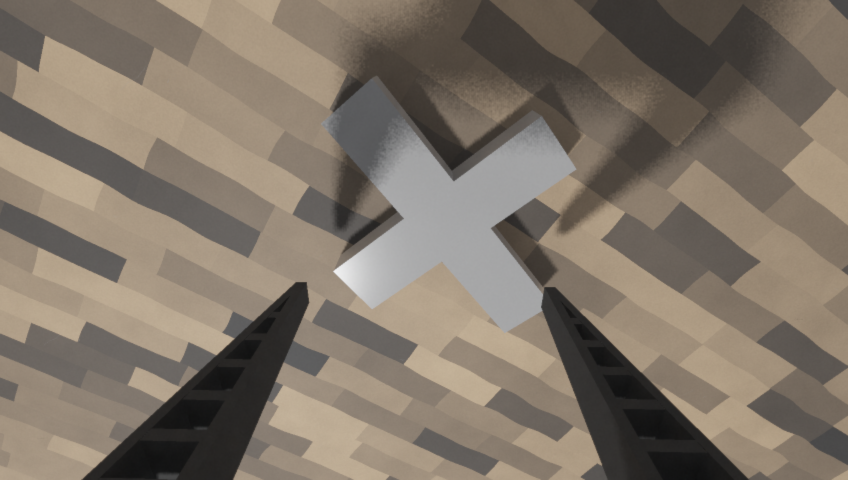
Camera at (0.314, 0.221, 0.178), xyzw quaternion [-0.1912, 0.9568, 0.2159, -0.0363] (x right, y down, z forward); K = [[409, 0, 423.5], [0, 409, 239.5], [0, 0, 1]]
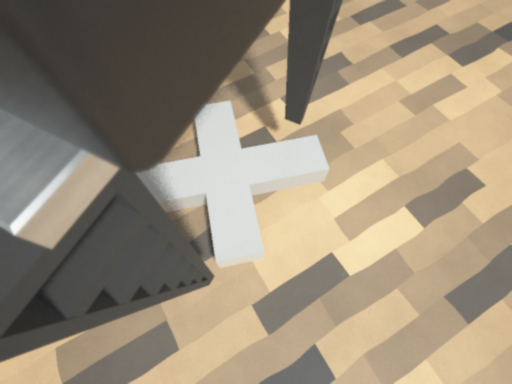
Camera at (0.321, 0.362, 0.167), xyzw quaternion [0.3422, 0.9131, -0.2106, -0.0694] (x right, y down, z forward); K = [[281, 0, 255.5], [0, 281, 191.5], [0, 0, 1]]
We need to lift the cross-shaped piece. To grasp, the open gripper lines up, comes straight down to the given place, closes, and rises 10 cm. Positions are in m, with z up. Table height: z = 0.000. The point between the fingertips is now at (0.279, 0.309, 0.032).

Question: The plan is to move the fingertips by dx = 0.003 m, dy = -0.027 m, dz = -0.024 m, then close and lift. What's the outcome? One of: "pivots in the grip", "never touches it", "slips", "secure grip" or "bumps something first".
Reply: secure grip

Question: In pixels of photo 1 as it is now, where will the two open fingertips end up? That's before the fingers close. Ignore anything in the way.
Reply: (332, 215) and (553, 219)

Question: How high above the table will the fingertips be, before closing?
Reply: 0.008 m
